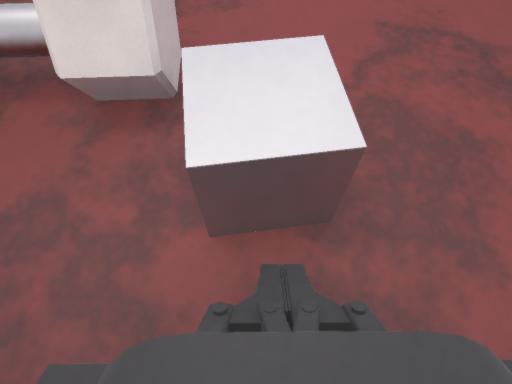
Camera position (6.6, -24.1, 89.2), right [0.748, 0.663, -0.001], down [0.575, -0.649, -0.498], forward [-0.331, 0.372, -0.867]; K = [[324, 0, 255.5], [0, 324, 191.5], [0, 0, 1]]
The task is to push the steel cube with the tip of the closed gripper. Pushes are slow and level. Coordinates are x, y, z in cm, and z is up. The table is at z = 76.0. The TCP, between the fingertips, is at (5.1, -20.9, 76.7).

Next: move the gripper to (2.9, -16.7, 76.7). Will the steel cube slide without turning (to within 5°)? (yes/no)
no

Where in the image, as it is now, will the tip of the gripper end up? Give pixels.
(302, 175)

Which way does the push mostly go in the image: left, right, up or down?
up

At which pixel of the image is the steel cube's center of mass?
(262, 142)
